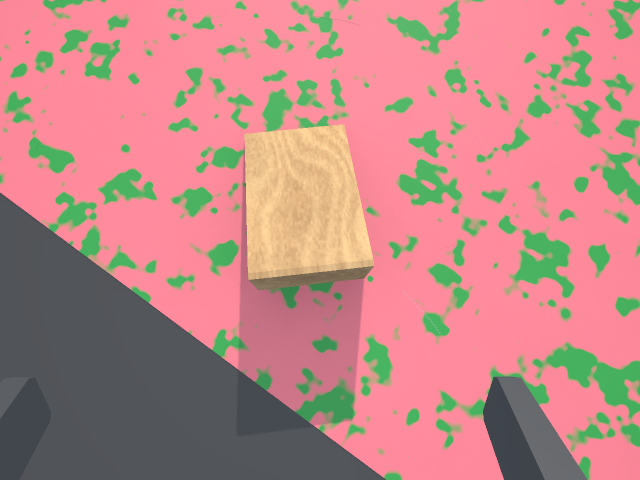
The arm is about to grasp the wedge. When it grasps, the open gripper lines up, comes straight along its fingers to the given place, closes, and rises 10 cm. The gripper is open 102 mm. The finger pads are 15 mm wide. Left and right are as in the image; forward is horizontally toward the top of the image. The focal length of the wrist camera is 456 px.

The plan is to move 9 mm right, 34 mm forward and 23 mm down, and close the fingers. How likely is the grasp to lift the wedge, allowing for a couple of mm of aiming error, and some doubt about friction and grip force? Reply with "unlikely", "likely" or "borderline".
unlikely

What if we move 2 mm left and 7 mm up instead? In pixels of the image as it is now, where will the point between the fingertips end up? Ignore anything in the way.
(255, 397)

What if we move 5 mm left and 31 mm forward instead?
(249, 262)

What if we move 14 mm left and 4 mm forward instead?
(209, 378)

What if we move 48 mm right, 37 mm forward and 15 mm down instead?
(444, 250)

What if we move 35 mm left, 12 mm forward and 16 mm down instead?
(144, 340)

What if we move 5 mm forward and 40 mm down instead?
(278, 363)

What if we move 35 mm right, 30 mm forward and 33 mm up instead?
(455, 234)
